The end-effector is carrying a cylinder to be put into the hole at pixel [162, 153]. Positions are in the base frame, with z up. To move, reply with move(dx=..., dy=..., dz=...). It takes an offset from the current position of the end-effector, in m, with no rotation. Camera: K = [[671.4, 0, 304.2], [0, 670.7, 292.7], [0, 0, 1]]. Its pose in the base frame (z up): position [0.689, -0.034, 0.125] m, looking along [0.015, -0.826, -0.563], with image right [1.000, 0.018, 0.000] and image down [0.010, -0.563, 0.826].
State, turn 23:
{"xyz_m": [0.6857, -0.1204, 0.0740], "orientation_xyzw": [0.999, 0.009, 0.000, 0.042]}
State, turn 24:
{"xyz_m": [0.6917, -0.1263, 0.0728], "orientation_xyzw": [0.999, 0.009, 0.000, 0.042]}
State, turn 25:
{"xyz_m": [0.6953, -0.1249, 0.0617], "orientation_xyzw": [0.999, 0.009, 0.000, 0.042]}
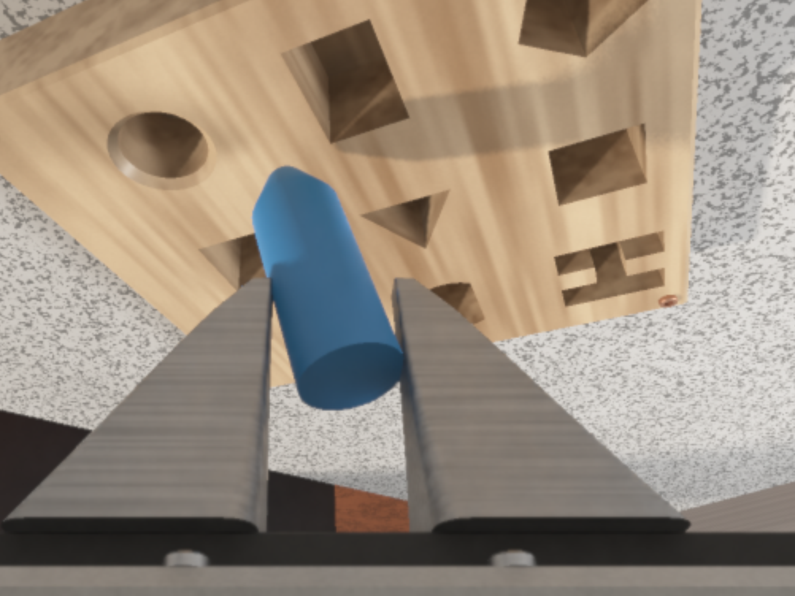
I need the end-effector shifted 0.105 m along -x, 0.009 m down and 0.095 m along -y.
move(dx=-0.1050, dy=-0.0950, dz=-0.0090)

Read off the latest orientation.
[0.999, 0.009, 0.000, 0.042]
